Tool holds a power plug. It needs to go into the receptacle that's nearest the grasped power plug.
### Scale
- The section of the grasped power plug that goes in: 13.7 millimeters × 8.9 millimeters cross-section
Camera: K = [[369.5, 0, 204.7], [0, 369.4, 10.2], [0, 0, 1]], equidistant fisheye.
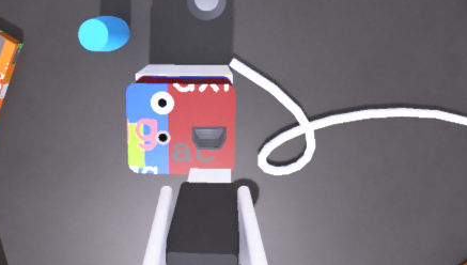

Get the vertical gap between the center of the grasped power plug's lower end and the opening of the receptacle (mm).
48.3
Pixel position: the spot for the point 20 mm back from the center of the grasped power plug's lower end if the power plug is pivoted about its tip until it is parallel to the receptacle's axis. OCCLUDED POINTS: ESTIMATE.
[211, 206]
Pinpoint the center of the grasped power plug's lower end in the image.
[210, 179]
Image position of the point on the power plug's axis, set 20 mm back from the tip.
[207, 208]
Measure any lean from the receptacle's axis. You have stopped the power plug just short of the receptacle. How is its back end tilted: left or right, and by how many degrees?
Left, 3°
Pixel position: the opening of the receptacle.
[209, 138]
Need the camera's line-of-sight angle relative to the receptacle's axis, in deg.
18
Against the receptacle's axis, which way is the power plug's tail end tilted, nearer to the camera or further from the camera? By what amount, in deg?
2° further
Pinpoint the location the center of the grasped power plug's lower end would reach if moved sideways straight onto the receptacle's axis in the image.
[210, 179]
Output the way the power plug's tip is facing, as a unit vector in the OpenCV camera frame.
[0.05, -0.01, 1.00]
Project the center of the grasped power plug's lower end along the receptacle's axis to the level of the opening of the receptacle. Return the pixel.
[209, 138]
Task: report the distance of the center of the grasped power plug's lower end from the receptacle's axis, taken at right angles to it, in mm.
0.0
